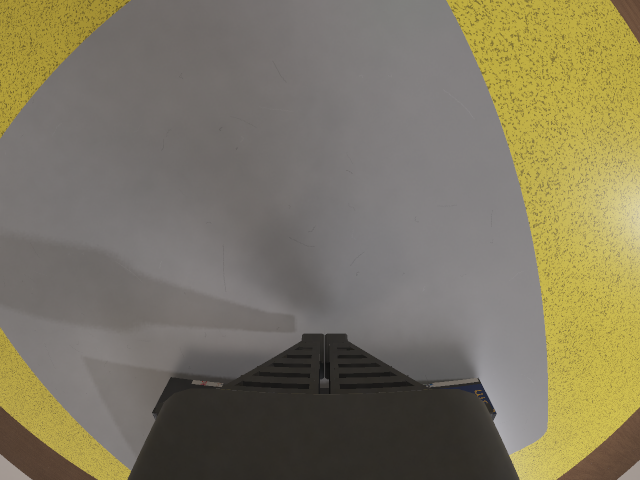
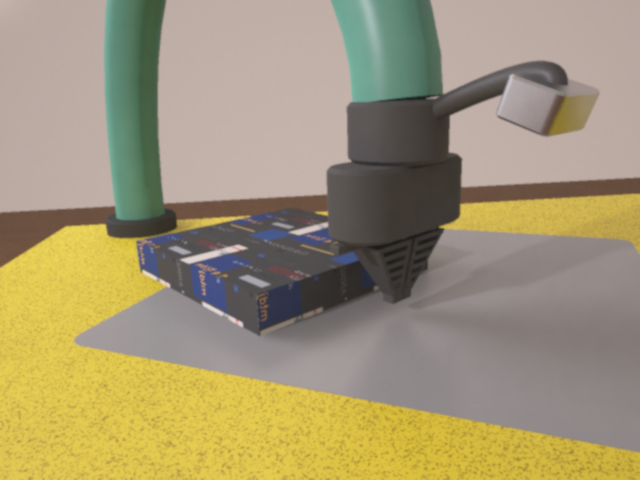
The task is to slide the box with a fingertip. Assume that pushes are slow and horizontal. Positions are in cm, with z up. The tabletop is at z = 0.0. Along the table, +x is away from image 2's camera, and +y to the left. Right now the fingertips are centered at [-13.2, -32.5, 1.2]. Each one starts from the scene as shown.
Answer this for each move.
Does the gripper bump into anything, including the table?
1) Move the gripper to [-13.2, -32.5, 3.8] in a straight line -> No
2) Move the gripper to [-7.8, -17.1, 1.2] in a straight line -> Yes
